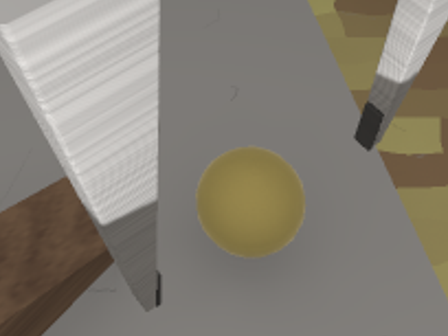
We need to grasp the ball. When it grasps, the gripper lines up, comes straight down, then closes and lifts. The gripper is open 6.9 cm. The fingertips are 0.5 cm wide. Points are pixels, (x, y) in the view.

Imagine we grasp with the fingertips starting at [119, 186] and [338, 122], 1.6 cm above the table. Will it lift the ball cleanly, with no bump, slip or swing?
No
